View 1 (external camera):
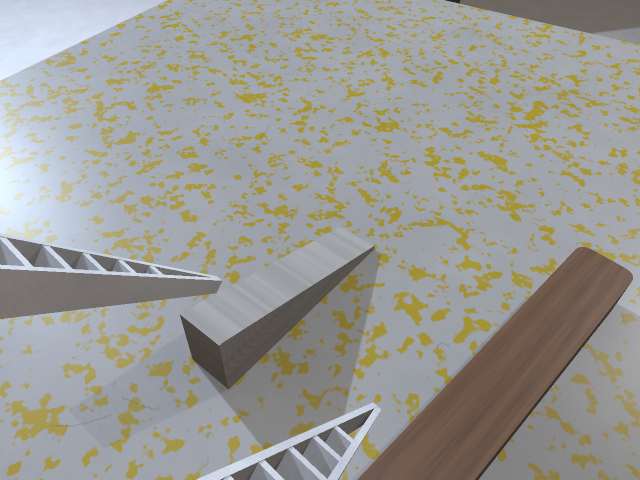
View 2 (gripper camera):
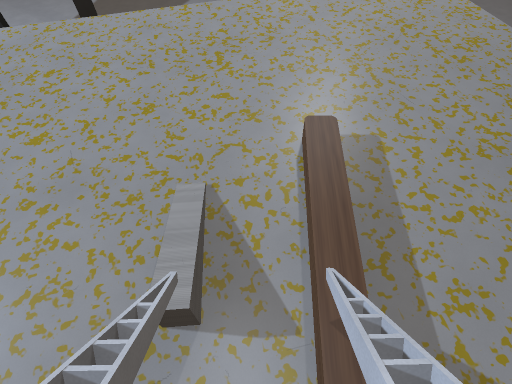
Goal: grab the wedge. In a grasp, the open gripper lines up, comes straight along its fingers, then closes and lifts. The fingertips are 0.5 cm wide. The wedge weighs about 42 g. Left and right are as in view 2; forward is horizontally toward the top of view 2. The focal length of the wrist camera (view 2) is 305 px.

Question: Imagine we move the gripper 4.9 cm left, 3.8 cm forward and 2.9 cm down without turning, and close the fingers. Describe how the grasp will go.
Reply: The fingers miss it, and close on air.

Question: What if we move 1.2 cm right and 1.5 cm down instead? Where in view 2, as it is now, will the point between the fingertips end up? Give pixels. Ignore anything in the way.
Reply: (278, 286)

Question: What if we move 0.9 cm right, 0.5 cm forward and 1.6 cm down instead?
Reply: (271, 278)
